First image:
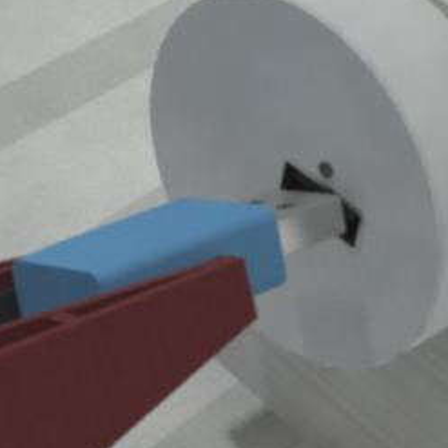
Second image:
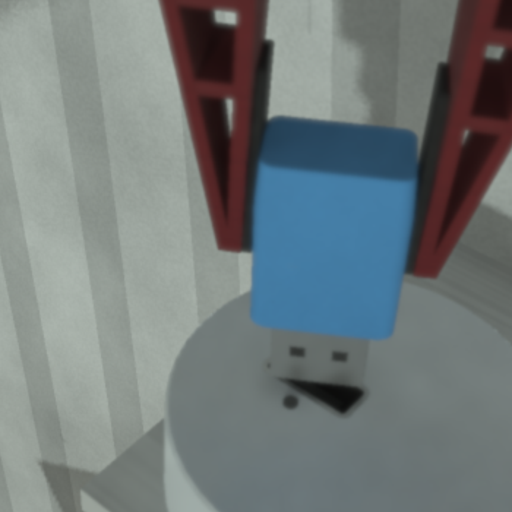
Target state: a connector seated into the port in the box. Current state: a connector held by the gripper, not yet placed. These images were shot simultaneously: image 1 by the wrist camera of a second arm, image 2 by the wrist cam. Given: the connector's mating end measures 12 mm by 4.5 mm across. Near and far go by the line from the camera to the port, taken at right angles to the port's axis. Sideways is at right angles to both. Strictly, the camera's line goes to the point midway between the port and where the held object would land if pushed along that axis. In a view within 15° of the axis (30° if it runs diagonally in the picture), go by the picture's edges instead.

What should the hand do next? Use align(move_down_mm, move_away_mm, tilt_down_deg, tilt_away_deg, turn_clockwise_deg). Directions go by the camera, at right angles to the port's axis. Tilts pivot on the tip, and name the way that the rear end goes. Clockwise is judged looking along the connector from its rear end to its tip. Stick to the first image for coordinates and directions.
align(0.0, 0.0, 5, 3, 32)
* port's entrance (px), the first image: [319, 203]
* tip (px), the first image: [308, 209]
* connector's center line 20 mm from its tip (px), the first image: [180, 259]
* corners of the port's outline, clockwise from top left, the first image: [285, 159], [362, 216], [354, 249], [279, 191]
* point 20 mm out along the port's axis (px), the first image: [195, 267]
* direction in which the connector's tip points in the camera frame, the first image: [0.81, -0.22, 0.55]
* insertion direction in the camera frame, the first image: [0.79, -0.31, 0.52]
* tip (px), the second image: [317, 368]
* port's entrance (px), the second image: [315, 379]
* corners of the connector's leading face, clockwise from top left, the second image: [273, 349], [364, 360], [362, 388], [268, 377]
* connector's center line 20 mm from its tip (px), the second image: [328, 260]
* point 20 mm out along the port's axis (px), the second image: [330, 262]
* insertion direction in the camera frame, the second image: [-0.08, 0.82, 0.56]
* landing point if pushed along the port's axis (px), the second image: [315, 379]
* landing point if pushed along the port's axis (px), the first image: [319, 204]
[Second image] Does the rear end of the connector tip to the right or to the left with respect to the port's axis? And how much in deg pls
1° left
